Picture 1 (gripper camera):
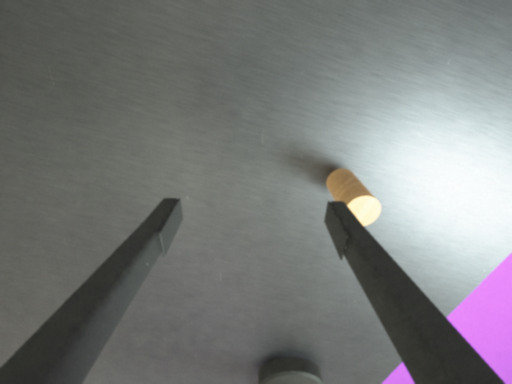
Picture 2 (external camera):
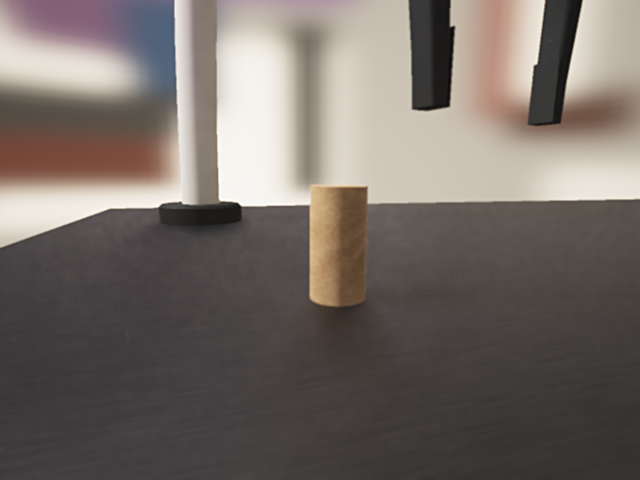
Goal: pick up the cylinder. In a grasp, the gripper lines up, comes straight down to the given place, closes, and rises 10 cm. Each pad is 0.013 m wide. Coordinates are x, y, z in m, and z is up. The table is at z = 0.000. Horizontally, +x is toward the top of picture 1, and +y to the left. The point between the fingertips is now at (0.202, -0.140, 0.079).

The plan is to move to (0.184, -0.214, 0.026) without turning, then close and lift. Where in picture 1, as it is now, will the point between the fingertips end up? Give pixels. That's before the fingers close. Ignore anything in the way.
(351, 193)

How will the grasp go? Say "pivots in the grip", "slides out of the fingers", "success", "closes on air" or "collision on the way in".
success

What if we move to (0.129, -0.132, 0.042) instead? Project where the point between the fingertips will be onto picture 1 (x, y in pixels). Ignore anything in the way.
(244, 263)

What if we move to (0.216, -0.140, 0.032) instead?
(253, 155)

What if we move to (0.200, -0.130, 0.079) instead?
(234, 213)

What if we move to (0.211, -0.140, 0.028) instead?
(254, 160)

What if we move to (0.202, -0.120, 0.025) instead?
(225, 170)

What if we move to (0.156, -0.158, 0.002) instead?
(274, 208)

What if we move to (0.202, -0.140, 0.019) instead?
(254, 167)

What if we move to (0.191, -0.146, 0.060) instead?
(262, 208)
